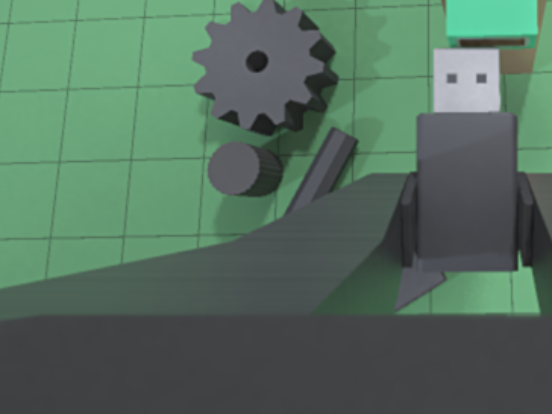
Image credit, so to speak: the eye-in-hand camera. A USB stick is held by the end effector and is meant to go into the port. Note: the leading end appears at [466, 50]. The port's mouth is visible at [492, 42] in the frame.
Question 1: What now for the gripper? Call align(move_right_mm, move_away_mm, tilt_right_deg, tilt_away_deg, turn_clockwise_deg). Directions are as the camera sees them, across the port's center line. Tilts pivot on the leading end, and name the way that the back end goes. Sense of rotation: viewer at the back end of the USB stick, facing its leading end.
align(4.8, -0.1, 0, -6, -4)
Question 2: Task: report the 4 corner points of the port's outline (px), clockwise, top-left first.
[458, 39], [525, 37], [524, 45], [460, 47]
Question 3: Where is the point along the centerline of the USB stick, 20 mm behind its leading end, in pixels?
[467, 157]
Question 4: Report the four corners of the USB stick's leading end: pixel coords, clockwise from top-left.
[433, 47], [499, 47], [498, 52], [435, 52]
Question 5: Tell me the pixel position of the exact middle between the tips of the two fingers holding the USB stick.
[467, 200]
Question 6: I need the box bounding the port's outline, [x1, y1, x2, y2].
[458, 37, 525, 47]
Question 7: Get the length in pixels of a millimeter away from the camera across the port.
1.7
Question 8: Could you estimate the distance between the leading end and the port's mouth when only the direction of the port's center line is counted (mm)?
1.4
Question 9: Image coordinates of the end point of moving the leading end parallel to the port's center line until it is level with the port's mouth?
[466, 42]
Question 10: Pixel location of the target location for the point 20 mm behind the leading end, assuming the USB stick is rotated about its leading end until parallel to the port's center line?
[466, 157]
